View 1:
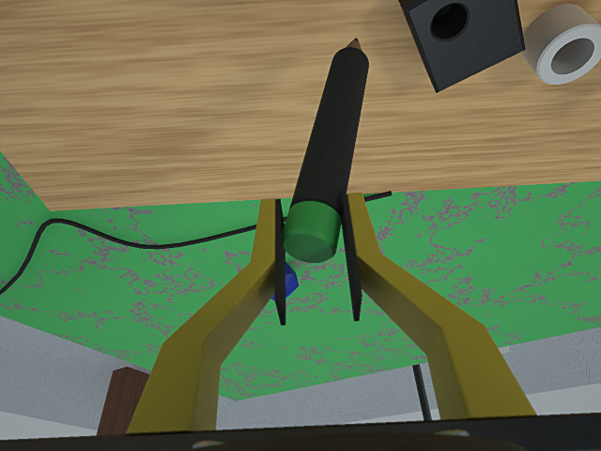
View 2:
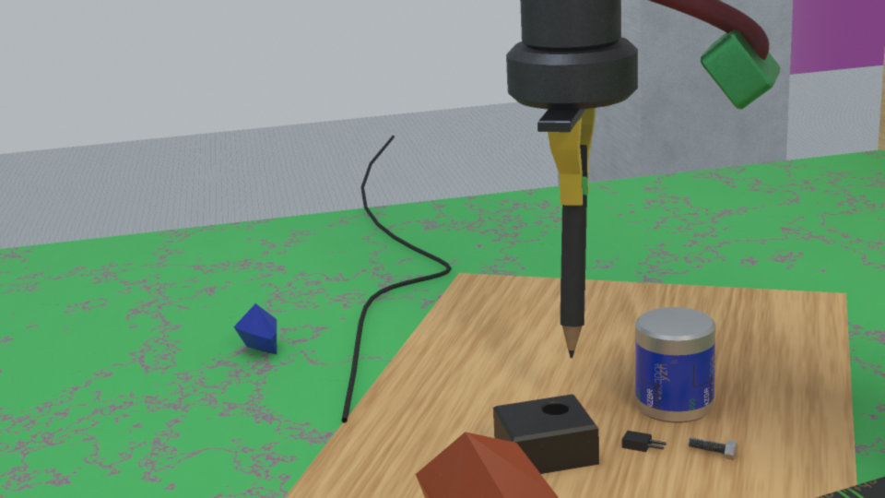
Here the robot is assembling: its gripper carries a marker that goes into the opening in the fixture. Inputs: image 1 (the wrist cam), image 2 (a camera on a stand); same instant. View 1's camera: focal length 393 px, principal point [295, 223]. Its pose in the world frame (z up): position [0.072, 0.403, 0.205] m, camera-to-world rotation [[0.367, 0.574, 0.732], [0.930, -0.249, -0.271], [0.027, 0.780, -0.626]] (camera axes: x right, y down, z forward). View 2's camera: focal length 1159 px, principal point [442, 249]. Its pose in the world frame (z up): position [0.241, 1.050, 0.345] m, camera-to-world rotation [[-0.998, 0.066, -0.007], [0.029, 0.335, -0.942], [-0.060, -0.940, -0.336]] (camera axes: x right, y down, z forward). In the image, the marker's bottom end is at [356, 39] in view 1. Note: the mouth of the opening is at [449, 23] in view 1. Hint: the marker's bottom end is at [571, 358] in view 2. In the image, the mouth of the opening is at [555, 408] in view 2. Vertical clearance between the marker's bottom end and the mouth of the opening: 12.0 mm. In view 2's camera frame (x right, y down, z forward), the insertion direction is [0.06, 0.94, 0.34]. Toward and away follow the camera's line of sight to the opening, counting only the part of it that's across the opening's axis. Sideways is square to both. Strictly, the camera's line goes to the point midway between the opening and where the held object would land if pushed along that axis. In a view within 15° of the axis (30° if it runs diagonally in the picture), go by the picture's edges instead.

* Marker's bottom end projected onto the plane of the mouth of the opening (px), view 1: [352, 26]
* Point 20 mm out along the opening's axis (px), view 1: [462, 45]
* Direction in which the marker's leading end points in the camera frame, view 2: [-0.01, 0.99, 0.12]
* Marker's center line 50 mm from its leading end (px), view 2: [573, 277]
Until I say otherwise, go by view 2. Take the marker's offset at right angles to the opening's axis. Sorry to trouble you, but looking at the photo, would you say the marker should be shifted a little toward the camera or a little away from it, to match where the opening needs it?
toward
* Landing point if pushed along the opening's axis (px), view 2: [571, 375]
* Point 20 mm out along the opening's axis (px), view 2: [554, 377]
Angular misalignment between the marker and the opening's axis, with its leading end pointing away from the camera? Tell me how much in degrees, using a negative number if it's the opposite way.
-13
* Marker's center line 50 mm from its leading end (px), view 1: [340, 108]
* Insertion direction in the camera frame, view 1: [-0.03, -0.78, 0.63]
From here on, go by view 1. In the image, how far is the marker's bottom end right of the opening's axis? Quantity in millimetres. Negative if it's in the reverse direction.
-37.5
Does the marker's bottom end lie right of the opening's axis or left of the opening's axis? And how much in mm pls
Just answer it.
Left, 37.5 mm
